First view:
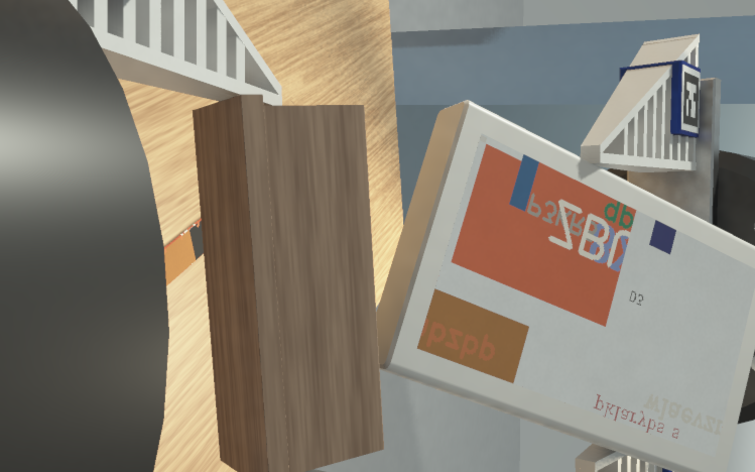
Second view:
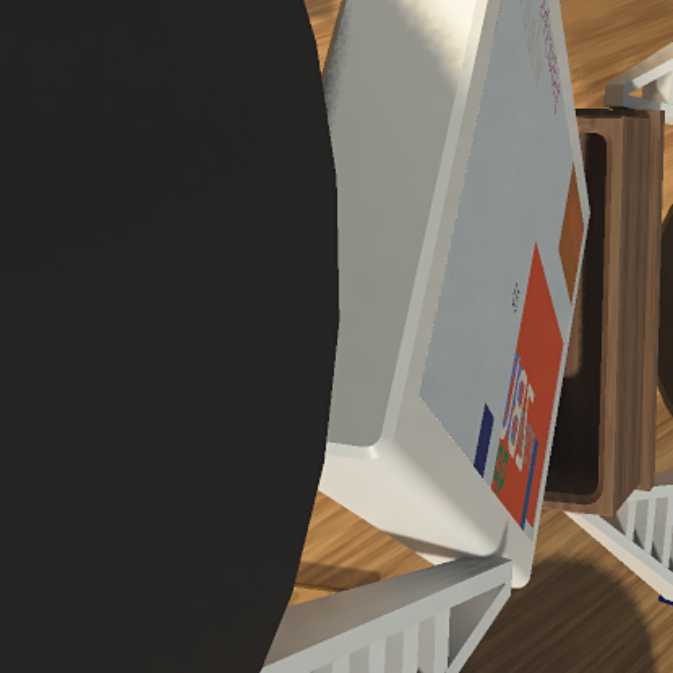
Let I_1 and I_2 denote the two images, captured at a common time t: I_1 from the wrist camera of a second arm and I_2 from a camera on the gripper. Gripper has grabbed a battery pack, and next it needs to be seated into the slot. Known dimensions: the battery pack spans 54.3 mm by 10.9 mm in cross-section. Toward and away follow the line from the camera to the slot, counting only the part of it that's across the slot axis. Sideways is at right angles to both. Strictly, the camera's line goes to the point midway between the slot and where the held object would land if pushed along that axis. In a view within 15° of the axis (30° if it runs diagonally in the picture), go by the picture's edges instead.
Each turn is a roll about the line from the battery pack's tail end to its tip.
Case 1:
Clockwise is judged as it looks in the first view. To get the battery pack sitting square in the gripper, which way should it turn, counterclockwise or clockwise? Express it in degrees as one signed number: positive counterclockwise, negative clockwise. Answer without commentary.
-5
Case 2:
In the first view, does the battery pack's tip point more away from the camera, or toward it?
toward
